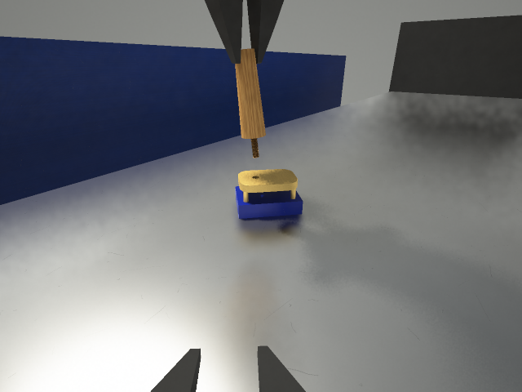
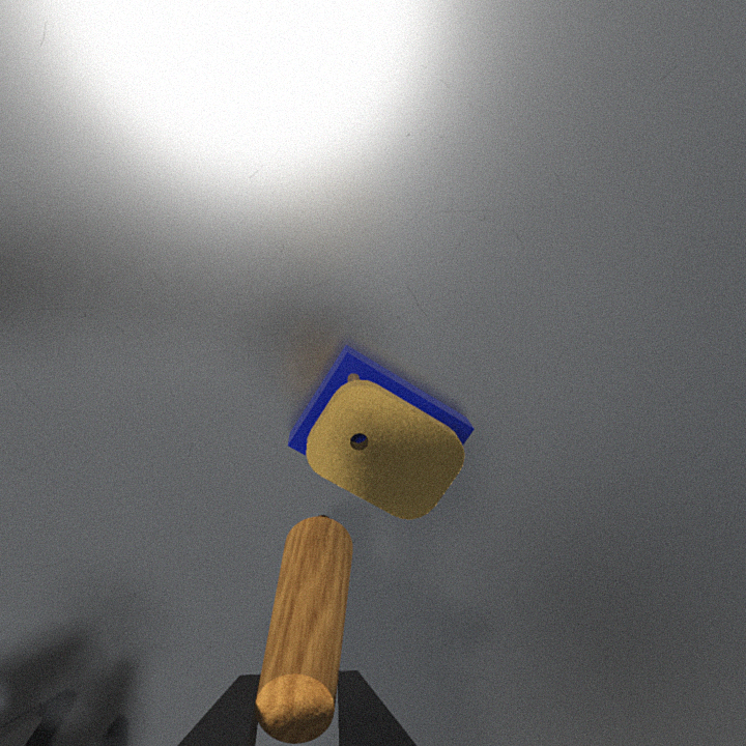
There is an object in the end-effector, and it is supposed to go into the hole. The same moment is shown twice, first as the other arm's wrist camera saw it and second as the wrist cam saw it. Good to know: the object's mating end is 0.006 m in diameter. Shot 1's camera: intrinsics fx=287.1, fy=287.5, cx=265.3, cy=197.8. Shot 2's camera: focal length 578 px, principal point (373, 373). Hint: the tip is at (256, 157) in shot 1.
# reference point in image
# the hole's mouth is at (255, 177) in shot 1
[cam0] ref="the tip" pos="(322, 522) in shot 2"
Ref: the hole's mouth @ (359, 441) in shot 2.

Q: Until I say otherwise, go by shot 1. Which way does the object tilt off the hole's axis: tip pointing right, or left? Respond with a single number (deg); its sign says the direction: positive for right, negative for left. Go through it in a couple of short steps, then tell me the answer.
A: Tip at (256, 157)
50 mm back along its center line: (249, 99)
If it were straight, that would be at (255, 98)
The difference has a component of 6.0 px left
At about 1.2 px/mm, that's 6.0 / 1.2 = 5.0 mm
Its tail end leans asin(5.0 / 50) = 6° that way, so its tip points right
=> +6

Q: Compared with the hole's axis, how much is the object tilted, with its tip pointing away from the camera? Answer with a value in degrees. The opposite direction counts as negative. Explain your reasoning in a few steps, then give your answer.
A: If it were straight, the object would be seen about 73° from end-on
It's seen about 74° from end-on
Its tail end leans 74 - 73 = 1° away from the camera, so its tip points toward the camera
=> -1

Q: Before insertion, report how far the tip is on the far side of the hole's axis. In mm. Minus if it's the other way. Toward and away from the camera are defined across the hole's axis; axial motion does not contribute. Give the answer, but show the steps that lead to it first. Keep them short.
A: Shot 1: tip at (256, 157), hole at (255, 177)
Shot 2: tip at (322, 522), hole at (359, 441)
Let g be the gap along the axis, d the offset away from shot 1's camera, and s the offset to the right in shot 1
s ≈ 0.5 mm
In shot 1 it looks 18.3 mm out along the axis: 0.93 g + 0.36 d = 18.3
In shot 2 it looks 25.6 mm out along the axis: 0.38 g - 0.62 d + 0.68 s = 25.6
Solving: g = 28.7 mm, d = -23.2 mm
=> -23.2
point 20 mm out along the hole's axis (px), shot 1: (255, 158)
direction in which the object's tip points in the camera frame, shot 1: [0.09, 0.91, 0.40]
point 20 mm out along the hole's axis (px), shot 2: (362, 463)
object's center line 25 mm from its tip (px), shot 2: (317, 557)
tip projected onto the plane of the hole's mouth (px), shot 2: (323, 485)
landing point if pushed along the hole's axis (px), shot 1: (256, 186)

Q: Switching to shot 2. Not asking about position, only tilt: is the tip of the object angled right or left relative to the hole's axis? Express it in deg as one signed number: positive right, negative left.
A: +3

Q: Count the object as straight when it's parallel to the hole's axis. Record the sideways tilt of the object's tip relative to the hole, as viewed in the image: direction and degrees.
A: Right, 3°
